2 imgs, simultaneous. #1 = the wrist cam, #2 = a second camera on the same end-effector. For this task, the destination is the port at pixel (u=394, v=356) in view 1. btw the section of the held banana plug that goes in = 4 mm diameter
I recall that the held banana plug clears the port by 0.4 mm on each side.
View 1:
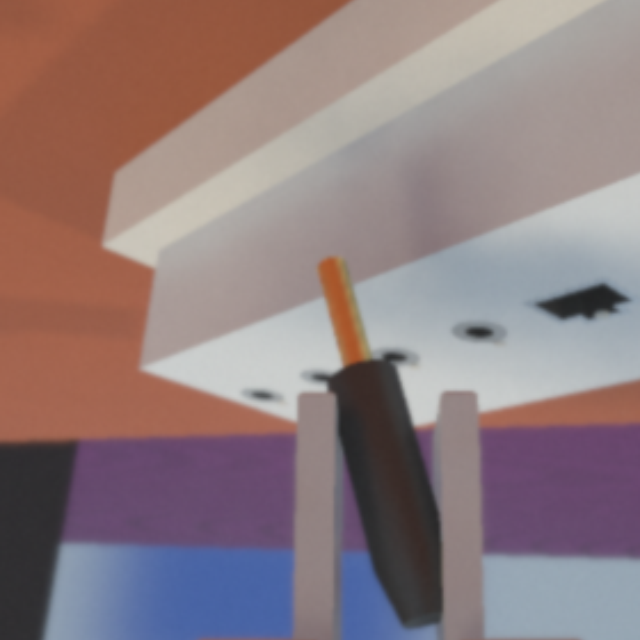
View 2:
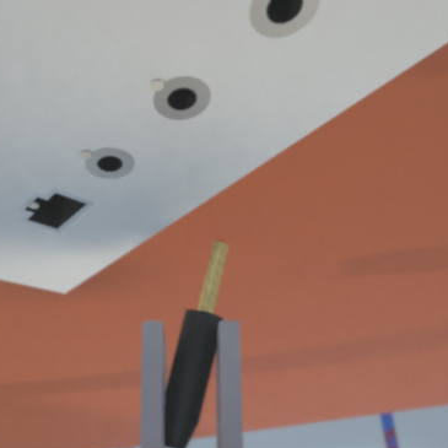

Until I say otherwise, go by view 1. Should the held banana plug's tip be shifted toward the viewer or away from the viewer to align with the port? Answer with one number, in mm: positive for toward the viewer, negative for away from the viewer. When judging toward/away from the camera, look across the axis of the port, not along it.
-41.7
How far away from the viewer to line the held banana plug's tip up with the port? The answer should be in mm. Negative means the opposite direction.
41.7
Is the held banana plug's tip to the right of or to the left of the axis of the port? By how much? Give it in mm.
11.1 mm left
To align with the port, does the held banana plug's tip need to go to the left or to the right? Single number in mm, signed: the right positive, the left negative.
11.1
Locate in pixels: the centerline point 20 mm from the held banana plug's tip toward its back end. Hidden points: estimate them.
(366, 392)
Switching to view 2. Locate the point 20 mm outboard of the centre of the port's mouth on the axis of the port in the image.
(194, 213)
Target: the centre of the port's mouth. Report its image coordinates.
(182, 99)
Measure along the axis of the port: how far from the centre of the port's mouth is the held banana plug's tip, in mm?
3.6 mm
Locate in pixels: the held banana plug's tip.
(222, 242)
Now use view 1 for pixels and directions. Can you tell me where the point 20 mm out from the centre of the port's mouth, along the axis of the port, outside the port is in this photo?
(384, 466)
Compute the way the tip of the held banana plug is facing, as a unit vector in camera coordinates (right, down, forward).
[-0.24, -0.90, 0.38]
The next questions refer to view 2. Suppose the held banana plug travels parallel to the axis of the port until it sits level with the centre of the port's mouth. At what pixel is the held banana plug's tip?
(220, 228)
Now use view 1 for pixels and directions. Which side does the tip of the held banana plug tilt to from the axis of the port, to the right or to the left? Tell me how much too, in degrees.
18.5 deg left
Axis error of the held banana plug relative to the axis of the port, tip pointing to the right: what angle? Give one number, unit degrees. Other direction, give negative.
-18.5
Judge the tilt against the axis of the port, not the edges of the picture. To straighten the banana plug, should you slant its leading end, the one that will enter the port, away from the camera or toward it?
toward
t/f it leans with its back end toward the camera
true
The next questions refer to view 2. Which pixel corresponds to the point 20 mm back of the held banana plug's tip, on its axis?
(202, 323)
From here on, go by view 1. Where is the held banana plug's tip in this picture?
(330, 262)
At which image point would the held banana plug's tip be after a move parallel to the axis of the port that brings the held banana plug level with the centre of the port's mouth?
(333, 237)
